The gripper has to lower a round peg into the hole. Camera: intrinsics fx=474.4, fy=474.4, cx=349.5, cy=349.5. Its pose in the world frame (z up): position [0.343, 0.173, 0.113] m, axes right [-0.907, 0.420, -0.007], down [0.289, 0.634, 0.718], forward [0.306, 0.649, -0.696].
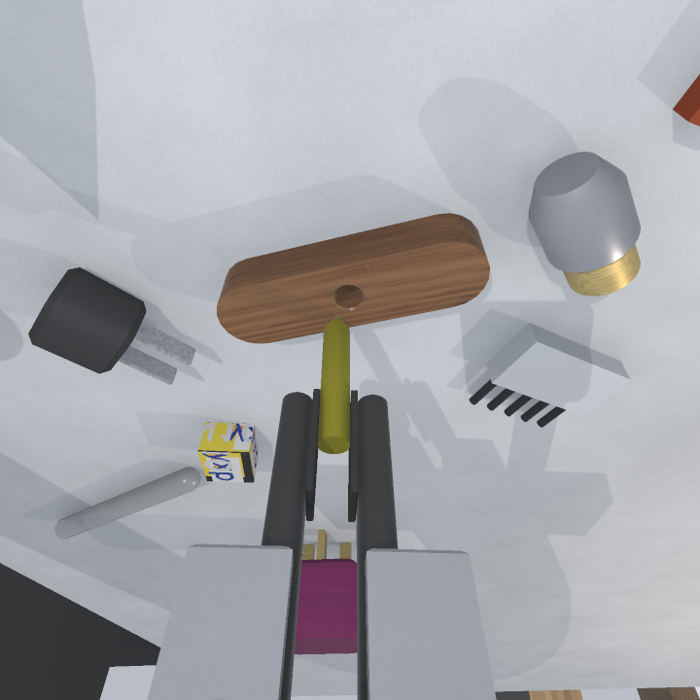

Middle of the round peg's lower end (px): (337, 321)
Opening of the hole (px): (348, 297)
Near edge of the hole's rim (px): (349, 286)
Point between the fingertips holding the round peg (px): (335, 406)
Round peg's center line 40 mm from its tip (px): (333, 443)
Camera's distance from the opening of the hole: 12.9 cm
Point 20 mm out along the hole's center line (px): (347, 351)
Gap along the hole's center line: 1.2 mm
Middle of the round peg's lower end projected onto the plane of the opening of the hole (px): (337, 318)
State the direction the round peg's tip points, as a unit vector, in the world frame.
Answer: [0.01, 0.00, -1.00]
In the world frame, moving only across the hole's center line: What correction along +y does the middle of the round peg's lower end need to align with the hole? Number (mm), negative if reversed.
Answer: -5.3
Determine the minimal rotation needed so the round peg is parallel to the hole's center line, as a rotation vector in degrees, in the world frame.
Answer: [0, 0, 0]
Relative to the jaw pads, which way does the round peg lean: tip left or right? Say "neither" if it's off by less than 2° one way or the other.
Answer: neither
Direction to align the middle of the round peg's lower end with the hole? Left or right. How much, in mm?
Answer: Right, 3.0 mm
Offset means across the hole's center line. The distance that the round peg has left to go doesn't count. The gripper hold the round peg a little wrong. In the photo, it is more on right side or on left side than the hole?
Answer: Left side
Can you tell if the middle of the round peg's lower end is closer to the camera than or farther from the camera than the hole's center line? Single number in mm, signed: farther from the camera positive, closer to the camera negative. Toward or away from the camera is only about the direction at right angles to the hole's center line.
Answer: 7.5
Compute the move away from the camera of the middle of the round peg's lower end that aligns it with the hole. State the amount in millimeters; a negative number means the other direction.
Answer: -7.5
